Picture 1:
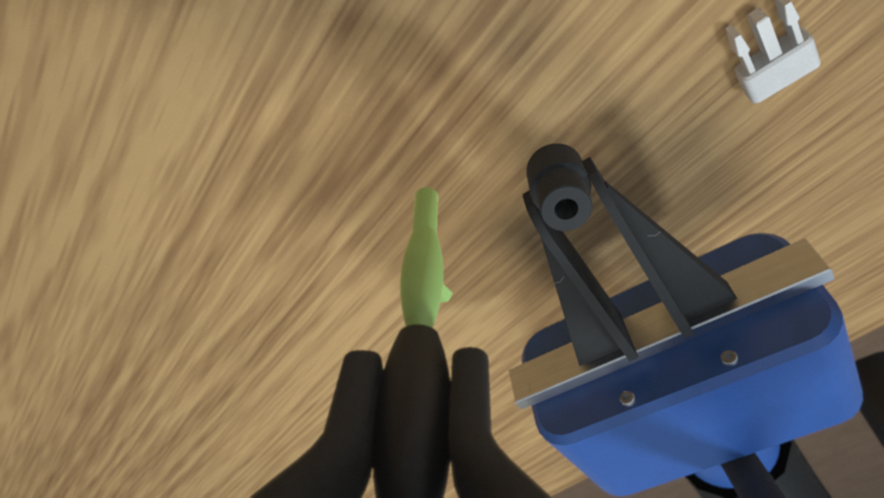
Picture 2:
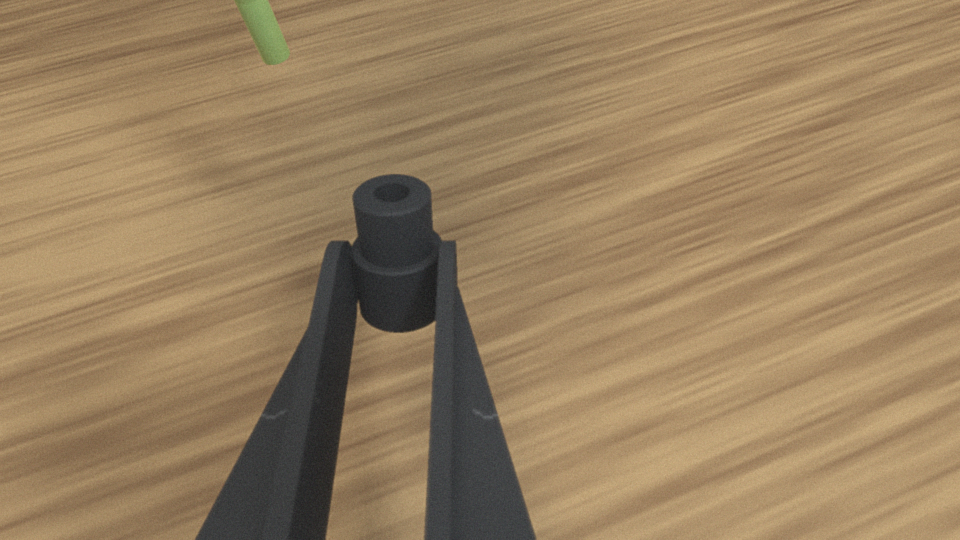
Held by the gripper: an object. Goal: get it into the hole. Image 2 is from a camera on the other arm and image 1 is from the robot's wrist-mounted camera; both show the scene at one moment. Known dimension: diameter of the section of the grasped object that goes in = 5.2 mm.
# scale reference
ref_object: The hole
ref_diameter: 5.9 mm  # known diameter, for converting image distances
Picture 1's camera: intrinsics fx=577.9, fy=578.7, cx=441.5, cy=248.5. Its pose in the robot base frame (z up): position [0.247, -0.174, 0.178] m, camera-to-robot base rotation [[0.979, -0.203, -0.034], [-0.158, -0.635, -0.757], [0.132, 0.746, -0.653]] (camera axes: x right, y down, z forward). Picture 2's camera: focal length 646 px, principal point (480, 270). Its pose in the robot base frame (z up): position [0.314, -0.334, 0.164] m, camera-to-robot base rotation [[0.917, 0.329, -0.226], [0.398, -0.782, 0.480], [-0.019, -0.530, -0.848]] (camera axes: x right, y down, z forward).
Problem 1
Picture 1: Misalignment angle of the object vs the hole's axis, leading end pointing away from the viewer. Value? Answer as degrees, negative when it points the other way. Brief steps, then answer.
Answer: If it were straight, the object would be seen about 27° from end-on
It's seen about 43° from end-on
Its back end leans 43 - 27 = 16° away from the viewer, so its leading end points toward the viewer
Answer: -16
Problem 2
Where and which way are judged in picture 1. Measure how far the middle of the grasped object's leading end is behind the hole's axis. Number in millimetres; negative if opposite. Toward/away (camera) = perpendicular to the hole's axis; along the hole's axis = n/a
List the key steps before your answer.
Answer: Picture 1: leading end at (426, 195), hole at (566, 209)
Picture 2: leading end at (276, 56), hole at (391, 192)
Let g be the gap along the axis, d the offset away from picture 1's camera, and s the offset to the right in picture 1
s ≈ -31.7 mm
In picture 1 it looks -11.8 mm out along the axis: 0.48 g + 0.85 d + 0.2 s = -11.8
In picture 2 it looks 25.9 mm out along the axis: 0.86 g - 0.42 d - 0.29 s = 25.9
Solving: g = 12.8 mm, d = -13.6 mm
Answer: -13.6
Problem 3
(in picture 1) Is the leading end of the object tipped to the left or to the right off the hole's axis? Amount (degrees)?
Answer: 1 degree right
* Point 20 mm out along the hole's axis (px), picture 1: (579, 252)
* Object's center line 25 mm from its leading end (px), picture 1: (421, 285)
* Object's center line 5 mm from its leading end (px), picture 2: (265, 32)
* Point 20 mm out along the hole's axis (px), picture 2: (379, 71)
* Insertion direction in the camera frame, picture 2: [0.00, 0.79, 0.62]
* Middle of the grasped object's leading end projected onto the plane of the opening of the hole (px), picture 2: (289, 121)
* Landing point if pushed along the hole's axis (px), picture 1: (430, 171)
